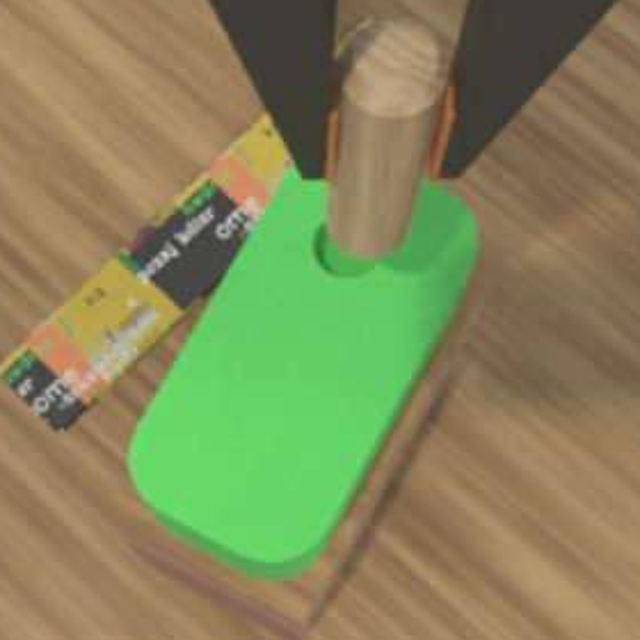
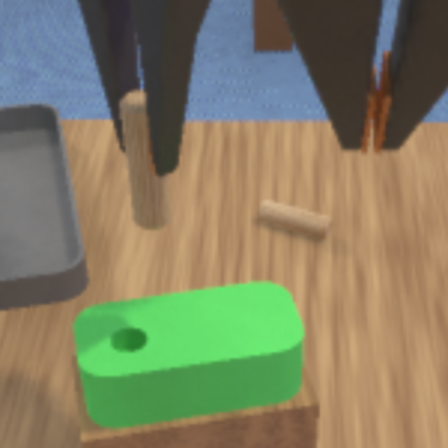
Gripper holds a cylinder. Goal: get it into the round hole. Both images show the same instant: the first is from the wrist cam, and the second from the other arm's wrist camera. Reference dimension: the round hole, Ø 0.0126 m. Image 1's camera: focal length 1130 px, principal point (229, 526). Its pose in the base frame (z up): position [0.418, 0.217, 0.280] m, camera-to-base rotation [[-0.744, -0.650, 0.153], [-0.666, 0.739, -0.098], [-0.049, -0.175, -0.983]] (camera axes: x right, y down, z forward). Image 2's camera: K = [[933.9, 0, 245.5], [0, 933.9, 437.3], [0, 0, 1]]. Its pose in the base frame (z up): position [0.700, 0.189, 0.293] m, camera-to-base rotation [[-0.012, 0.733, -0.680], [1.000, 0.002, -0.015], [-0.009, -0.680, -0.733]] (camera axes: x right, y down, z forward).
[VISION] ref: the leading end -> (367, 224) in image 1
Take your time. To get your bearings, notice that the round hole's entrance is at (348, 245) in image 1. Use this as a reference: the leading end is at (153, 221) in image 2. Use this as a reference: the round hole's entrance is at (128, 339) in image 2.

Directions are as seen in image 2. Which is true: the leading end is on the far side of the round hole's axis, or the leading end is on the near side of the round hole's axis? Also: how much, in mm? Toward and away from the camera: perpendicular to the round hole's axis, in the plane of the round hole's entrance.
8.0 mm to the far side

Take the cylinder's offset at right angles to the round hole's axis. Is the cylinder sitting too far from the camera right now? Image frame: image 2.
Yes

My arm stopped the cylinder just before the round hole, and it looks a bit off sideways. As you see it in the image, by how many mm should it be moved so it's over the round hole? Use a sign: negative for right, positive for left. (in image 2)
+12.0 mm

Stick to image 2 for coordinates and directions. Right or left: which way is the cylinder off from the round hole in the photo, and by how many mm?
Right, 12.0 mm
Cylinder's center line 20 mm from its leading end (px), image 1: (379, 153)
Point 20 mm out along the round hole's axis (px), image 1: (355, 193)
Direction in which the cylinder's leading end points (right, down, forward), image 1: [0.04, 0.17, 0.98]
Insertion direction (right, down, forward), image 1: [0.05, 0.17, 0.98]
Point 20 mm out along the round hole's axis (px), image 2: (122, 292)
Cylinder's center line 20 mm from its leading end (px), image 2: (147, 163)
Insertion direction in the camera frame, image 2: [0.01, 0.68, 0.73]
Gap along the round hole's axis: 39.5 mm
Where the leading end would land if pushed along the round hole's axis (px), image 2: (162, 320)
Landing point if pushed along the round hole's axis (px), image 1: (351, 322)
